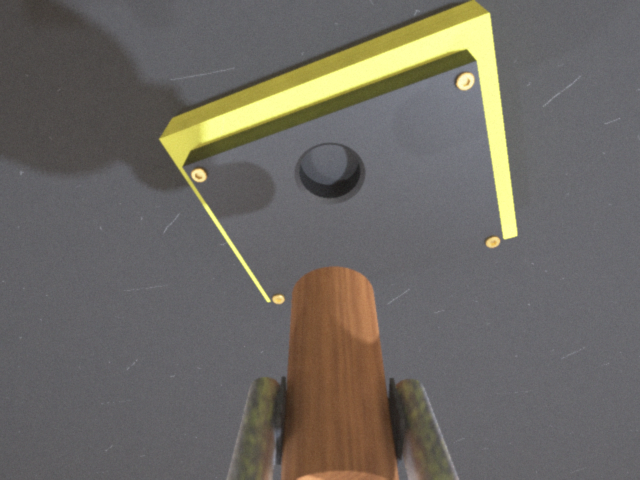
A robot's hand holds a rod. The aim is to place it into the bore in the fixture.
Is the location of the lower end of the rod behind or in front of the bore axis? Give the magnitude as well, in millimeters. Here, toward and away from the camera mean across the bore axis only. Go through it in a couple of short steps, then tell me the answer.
Leading end at [332, 296], bore at [329, 175]
Gap along the axis ≈ 74.5 mm
Pushed straight in, it lands at [330, 171]
Its miss has a component of 3.4 px toward the viewer
Scale that way ≈ 1.99 px/mm
Offset = 3.4 / 1.99 = 1.7 mm
So: in front, 1.7 mm
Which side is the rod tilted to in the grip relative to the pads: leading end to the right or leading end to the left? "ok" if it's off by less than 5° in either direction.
ok
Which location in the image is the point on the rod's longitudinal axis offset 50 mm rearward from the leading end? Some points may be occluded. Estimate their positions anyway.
[338, 462]
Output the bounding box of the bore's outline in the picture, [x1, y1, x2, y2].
[299, 147, 360, 200]
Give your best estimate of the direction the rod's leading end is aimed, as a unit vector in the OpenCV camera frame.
[-0.01, -0.64, 0.77]
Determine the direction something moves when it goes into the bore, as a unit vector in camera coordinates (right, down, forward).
[0.00, -0.64, 0.77]
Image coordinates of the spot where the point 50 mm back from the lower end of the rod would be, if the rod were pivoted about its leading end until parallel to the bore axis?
[336, 462]
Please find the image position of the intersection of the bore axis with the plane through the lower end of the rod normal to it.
[332, 300]
